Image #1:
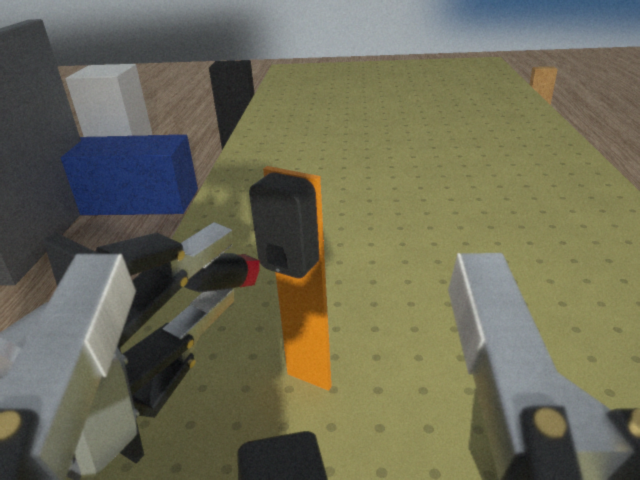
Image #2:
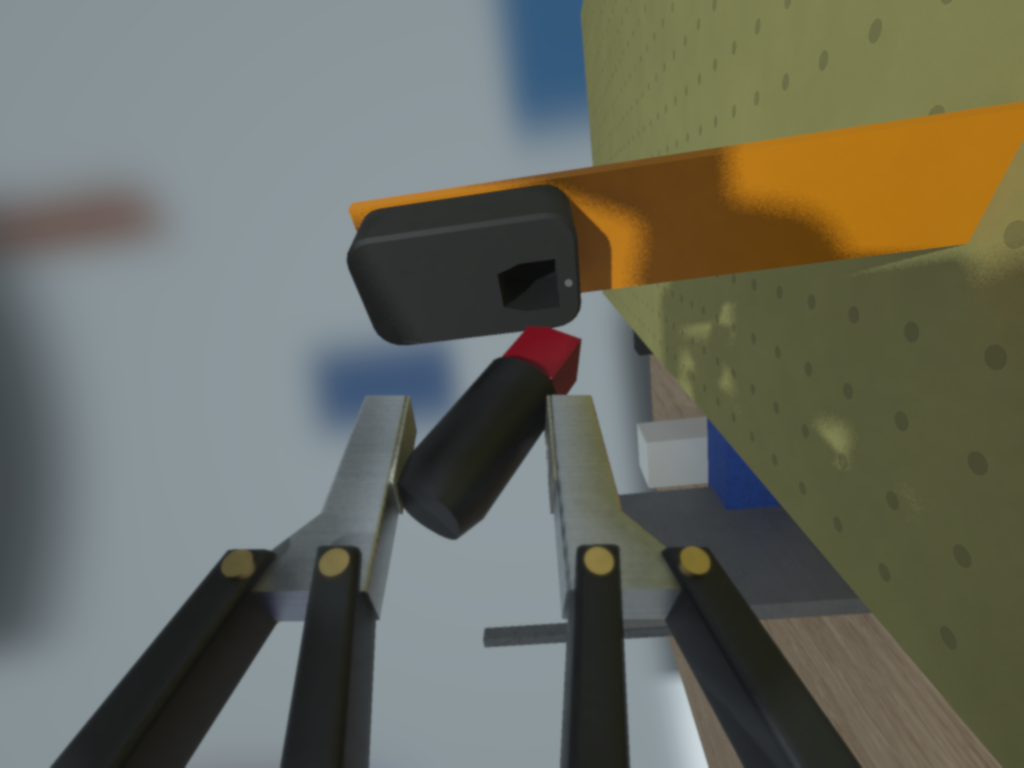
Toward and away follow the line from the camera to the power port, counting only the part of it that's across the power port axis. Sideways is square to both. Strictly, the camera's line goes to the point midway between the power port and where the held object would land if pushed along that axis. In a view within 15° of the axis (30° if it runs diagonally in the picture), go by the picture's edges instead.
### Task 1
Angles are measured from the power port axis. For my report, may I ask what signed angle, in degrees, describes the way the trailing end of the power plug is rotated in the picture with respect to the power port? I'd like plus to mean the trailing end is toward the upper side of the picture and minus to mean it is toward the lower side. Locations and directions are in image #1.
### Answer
+19°
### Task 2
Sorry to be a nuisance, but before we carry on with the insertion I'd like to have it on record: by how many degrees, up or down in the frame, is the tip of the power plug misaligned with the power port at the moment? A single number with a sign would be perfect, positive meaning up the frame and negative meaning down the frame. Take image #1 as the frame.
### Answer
-19°
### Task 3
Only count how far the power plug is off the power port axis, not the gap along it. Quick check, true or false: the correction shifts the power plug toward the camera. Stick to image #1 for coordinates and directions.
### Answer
True
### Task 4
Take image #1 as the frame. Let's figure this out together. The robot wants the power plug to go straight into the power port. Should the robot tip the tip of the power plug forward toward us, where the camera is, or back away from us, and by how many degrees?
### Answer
Forward toward us, 25 degrees.
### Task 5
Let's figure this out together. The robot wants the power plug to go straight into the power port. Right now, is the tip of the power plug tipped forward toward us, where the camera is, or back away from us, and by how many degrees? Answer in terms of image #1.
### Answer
Back away from us, 25 degrees.
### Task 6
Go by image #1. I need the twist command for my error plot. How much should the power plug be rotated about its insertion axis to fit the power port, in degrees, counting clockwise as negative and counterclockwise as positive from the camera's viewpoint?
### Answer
9°
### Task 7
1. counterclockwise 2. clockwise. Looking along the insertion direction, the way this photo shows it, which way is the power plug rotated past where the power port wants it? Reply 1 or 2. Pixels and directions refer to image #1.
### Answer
2
